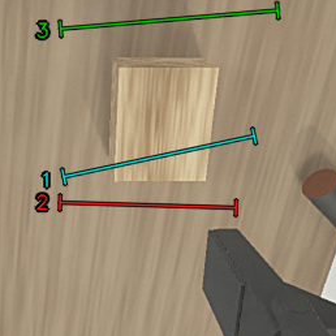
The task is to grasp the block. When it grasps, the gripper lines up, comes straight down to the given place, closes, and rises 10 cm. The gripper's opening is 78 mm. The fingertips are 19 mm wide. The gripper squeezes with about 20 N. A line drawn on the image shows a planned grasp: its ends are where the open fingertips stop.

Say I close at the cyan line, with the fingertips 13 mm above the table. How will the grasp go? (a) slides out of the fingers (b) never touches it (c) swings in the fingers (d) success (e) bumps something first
d
